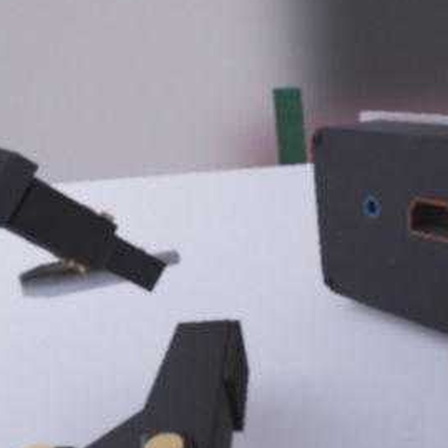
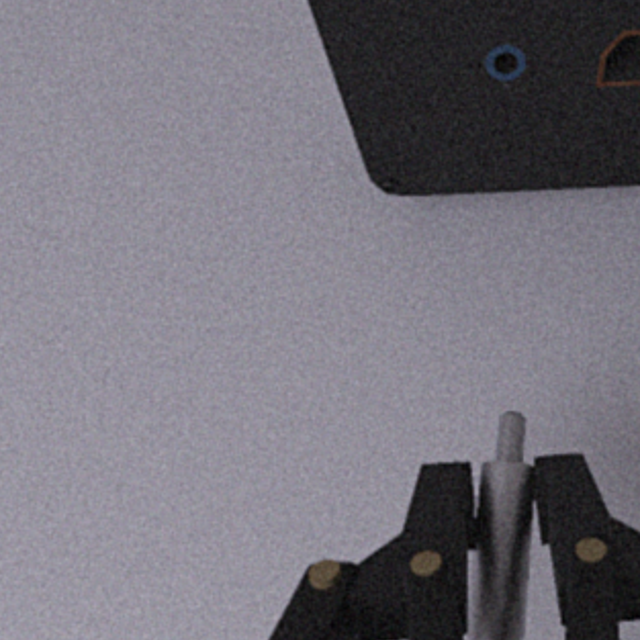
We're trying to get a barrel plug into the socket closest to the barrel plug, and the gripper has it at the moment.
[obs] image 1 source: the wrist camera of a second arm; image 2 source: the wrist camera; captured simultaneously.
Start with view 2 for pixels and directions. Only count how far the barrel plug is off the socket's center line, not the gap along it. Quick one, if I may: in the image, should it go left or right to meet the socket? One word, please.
right

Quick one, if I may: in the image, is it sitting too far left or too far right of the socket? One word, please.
left

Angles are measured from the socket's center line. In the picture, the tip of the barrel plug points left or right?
right

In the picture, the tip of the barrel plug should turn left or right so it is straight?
left

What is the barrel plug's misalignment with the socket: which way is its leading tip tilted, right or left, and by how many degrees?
Right, 8 degrees

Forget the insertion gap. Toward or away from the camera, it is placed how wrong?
Too far away from the camera
